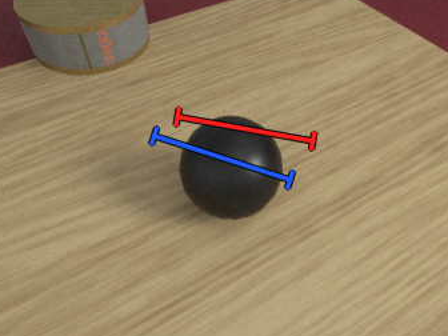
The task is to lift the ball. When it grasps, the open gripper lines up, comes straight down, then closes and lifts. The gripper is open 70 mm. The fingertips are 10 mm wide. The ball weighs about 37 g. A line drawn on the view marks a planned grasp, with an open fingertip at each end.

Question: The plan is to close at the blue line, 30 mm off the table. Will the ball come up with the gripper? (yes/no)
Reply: yes
